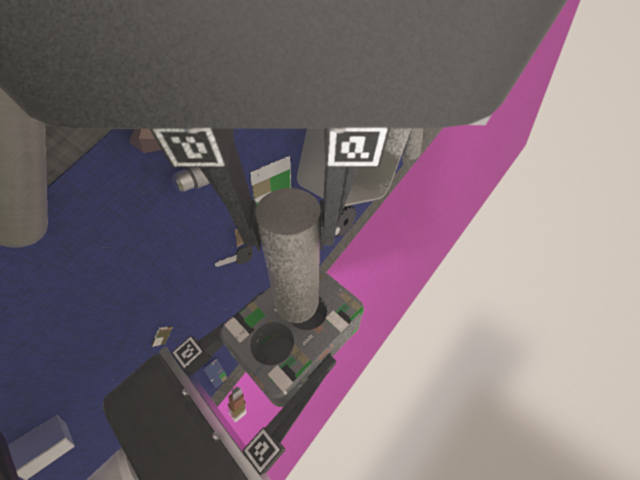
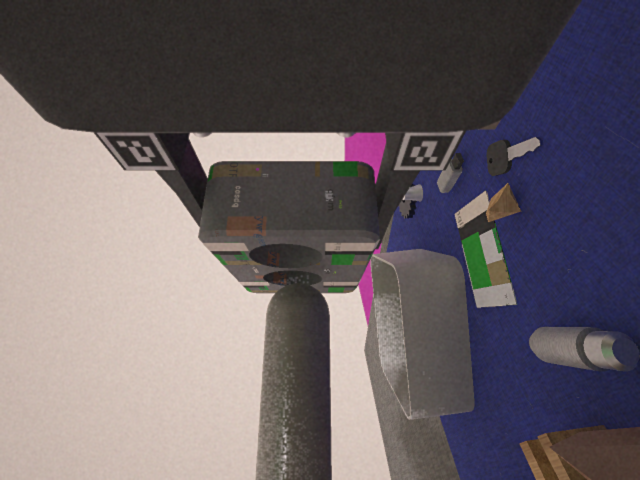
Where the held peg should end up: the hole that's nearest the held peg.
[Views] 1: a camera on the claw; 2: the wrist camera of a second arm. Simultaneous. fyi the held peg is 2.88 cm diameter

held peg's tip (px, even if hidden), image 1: [297, 310]
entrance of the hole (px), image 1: [306, 310]
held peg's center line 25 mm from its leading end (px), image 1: [296, 292]
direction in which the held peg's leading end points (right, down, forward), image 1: [-0.01, 0.62, 0.78]
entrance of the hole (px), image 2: [292, 279]
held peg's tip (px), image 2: [298, 284]
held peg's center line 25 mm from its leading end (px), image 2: [297, 340]
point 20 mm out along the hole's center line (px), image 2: [291, 320]
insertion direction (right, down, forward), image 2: [0.00, -0.92, 0.38]
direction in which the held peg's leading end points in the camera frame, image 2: [0.00, -0.92, 0.38]
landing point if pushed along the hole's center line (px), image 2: [299, 275]
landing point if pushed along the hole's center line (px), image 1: [297, 312]

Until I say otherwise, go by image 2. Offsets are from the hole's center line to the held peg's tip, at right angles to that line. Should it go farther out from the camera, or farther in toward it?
Farther out from the camera, 5.9 mm.

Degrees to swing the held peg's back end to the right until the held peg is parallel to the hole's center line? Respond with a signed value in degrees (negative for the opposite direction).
0

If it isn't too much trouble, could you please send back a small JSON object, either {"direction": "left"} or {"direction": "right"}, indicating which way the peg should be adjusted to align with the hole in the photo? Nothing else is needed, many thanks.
{"direction": "left"}

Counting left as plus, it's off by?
-3.0 mm

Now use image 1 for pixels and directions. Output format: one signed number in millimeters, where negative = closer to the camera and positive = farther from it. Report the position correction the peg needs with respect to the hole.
1.0

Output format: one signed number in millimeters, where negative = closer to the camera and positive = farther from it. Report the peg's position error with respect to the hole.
-1.0
